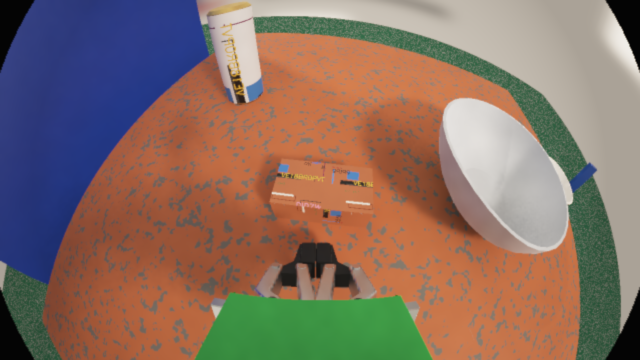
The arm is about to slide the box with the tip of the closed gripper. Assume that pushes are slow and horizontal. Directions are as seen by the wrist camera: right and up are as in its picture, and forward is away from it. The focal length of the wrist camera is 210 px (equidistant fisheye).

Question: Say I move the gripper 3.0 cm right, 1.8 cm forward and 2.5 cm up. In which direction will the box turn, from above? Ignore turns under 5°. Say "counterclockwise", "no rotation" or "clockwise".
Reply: counterclockwise

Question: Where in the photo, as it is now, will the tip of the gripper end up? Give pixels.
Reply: (354, 212)
